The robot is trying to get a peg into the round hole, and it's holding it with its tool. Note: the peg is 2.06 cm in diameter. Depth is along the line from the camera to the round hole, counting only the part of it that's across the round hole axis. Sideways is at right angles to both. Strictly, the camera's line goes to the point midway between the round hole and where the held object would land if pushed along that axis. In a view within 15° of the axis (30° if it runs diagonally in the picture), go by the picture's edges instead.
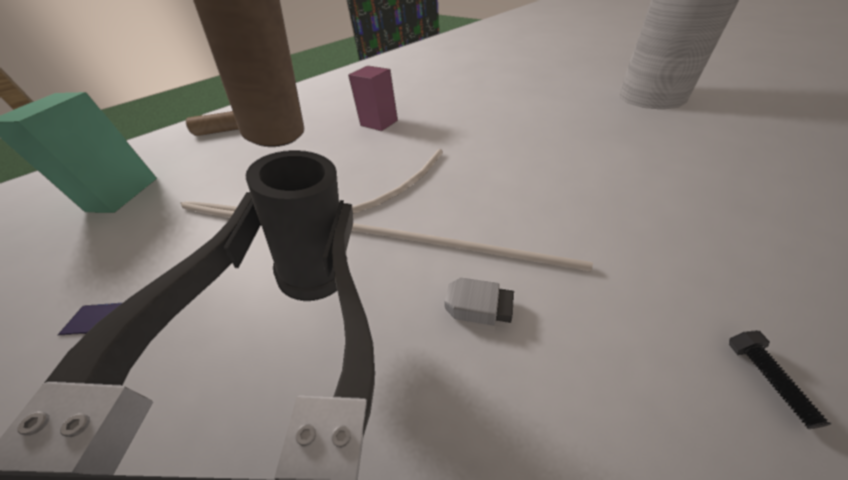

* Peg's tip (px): x=274, y=135
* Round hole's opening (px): x=292, y=172
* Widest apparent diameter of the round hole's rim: 66 px
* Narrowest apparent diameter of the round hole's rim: 35 px
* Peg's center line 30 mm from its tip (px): x=248, y=36
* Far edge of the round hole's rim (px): x=289, y=156
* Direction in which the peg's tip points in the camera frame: [-0.11, 0.68, 0.72]
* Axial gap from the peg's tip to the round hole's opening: 9.2 mm
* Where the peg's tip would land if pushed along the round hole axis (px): x=280, y=157
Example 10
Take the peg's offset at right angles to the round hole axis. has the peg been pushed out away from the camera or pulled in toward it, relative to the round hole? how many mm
pushed out away from the camera, 10.2 mm
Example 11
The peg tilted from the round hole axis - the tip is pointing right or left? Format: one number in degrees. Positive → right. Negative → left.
+2
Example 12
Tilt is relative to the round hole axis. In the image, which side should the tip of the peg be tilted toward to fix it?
Left
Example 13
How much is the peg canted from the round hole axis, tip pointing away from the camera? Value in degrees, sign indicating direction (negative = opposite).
0
